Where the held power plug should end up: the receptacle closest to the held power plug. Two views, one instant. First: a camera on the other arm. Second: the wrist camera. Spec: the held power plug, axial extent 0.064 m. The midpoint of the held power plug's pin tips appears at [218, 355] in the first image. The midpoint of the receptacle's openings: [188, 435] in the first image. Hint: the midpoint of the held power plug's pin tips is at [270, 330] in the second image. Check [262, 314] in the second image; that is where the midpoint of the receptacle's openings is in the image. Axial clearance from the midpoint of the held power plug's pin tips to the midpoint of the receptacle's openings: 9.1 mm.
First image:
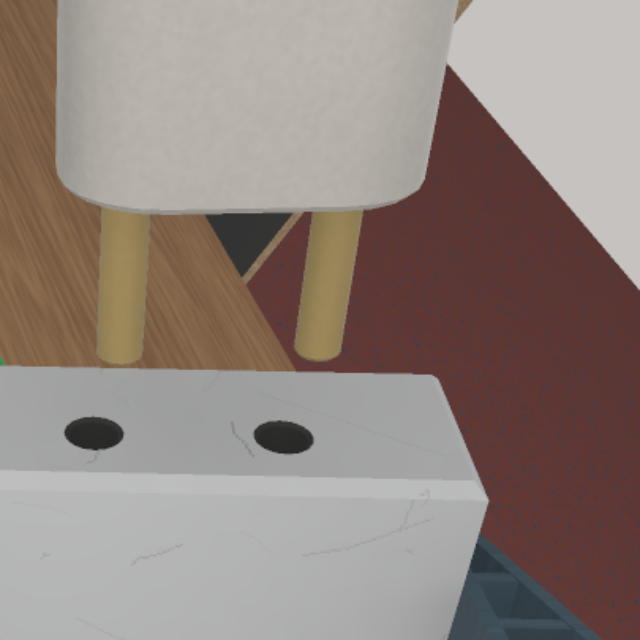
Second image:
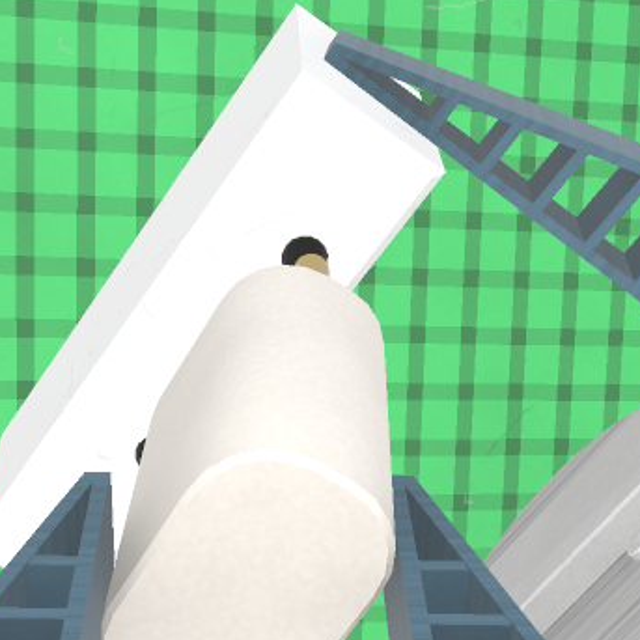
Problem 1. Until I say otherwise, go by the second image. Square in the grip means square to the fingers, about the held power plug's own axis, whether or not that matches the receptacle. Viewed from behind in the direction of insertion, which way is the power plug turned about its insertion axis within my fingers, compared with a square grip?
Clockwise
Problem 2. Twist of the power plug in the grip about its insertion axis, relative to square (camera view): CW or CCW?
CW
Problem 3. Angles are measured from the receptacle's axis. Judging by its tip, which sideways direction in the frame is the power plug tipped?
Right
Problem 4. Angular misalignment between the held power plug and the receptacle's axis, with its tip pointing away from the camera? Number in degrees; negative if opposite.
+1
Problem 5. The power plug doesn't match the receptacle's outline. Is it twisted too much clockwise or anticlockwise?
anticlockwise
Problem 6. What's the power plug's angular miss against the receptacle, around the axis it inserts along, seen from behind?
4 degrees counterclockwise
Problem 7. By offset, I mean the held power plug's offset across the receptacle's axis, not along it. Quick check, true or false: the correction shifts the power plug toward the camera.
False
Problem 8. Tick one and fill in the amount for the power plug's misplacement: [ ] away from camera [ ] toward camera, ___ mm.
Toward camera, 1.7 mm
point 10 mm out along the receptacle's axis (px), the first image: [197, 347]
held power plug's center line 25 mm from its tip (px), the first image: [244, 88]
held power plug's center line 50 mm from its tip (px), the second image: [249, 528]
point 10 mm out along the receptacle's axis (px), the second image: [262, 346]
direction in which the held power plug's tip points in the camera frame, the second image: [0.09, -0.53, 0.85]
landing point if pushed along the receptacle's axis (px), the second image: [270, 302]
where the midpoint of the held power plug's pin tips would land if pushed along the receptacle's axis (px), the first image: [208, 435]
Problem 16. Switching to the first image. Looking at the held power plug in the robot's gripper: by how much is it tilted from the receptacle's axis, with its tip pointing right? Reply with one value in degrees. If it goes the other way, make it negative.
+1
